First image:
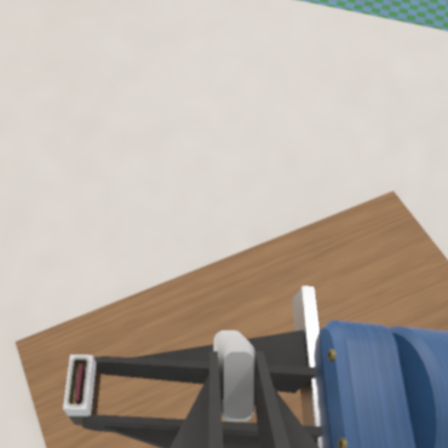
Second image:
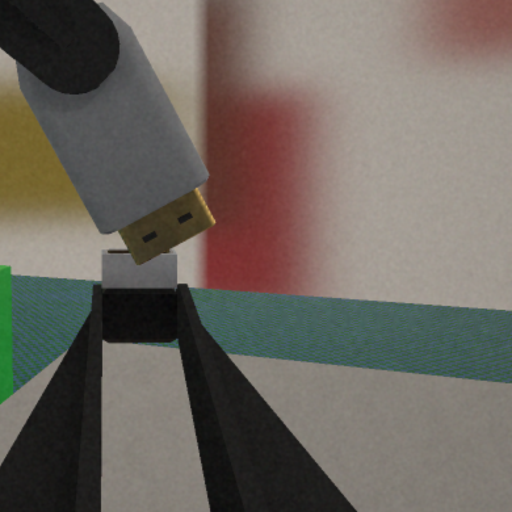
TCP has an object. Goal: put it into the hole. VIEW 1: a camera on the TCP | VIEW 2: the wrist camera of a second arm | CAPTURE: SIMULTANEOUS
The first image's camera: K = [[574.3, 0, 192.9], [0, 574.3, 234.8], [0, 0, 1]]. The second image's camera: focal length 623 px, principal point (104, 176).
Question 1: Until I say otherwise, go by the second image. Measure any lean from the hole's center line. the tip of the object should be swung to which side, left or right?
left
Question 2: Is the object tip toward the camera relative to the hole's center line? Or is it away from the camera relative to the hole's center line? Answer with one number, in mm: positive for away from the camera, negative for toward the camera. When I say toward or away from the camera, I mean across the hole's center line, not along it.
-52.1
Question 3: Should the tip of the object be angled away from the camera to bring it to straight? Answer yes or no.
no
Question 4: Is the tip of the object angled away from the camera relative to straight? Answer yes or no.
yes
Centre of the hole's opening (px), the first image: (78, 381)
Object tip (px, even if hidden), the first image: (226, 360)
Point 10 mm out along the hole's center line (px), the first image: (73, 371)
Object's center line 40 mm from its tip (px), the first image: (237, 382)
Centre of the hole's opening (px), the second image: (138, 251)
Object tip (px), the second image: (175, 243)
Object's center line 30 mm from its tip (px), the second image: (96, 96)
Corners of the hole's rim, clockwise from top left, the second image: (107, 250), (168, 249), (170, 253), (107, 253)
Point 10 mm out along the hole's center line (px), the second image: (138, 214)
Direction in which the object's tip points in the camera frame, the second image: [0.48, 0.87, 0.08]
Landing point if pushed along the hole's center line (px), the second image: (175, 305)
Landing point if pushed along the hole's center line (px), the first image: (225, 371)
